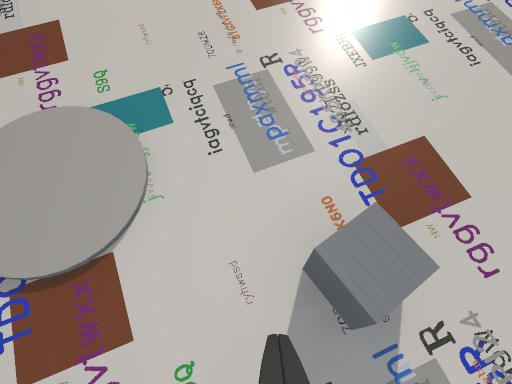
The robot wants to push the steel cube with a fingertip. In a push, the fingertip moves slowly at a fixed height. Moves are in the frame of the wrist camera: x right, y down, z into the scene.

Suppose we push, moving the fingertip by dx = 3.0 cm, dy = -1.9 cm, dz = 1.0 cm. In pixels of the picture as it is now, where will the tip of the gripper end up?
(344, 284)

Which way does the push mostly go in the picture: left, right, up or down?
right

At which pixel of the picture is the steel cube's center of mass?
(363, 268)

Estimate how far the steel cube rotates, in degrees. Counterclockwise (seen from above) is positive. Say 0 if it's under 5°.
0

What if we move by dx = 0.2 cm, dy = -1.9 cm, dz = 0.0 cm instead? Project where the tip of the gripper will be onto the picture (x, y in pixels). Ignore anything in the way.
(281, 292)

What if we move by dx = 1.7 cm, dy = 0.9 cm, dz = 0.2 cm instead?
(317, 358)
